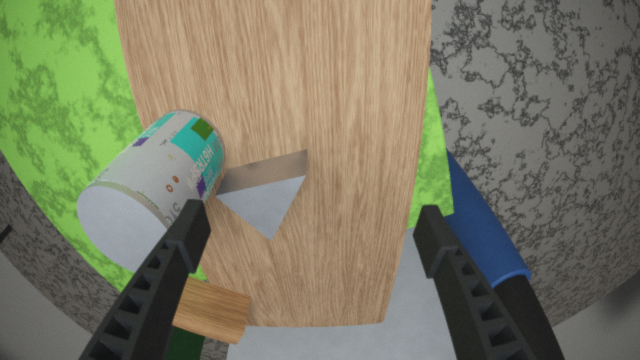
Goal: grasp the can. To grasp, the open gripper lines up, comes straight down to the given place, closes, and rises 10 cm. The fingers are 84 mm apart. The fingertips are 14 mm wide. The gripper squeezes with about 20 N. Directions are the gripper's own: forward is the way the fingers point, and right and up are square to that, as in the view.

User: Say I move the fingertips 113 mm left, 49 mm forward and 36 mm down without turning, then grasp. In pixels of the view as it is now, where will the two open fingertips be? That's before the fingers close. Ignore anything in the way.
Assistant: (103, 199) and (200, 205)

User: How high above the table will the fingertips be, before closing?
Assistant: 76 mm

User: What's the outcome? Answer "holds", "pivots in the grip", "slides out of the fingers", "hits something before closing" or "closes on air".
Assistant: holds

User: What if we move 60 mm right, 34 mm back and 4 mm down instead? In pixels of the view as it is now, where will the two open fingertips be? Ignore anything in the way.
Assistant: (369, 301) and (556, 275)
